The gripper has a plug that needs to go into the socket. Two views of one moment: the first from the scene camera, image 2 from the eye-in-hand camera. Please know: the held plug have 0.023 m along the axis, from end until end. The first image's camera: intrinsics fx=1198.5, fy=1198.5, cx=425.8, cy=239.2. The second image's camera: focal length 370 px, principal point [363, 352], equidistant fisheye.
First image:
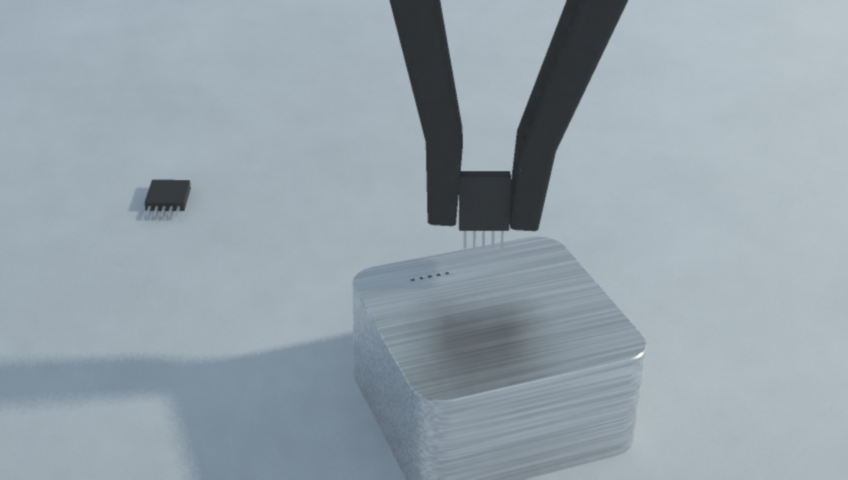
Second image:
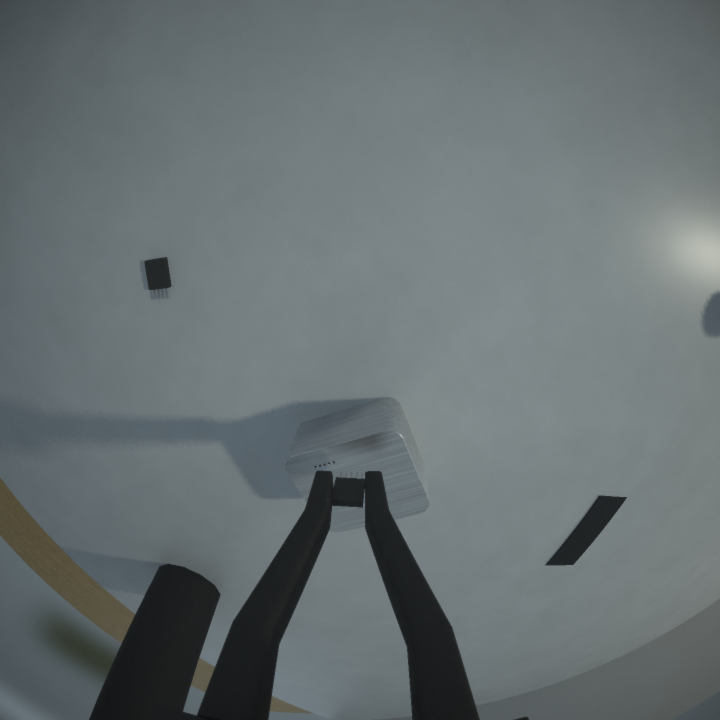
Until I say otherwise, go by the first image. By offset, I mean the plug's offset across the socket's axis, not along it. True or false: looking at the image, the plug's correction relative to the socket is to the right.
False

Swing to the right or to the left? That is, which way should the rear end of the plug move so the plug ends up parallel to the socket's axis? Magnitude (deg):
1 degree right

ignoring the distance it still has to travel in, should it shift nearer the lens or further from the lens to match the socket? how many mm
nearer the lens, 3.0 mm

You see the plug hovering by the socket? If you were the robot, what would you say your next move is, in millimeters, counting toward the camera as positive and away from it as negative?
+3.0 mm

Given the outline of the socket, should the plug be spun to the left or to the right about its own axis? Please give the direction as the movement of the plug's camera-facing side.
Right

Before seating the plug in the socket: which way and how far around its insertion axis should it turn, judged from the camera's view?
counterclockwise 21°
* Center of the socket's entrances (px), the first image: [430, 276]
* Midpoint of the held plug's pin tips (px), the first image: [483, 247]
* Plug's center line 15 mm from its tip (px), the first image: [484, 199]
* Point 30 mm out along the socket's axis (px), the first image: [432, 181]
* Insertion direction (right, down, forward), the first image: [-0.02, 0.85, 0.53]
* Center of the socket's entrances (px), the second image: [324, 464]
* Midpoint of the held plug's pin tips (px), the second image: [351, 472]
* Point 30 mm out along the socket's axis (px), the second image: [315, 506]
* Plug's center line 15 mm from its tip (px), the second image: [348, 492]
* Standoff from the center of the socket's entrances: 8.1 mm
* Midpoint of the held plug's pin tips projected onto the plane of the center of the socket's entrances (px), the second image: [352, 462]
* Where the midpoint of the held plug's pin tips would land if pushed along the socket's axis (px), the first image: [482, 272]

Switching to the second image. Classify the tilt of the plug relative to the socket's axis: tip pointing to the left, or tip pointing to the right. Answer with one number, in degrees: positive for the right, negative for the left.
+2

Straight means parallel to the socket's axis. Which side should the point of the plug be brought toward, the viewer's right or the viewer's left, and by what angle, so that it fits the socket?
The viewer's left, 2°
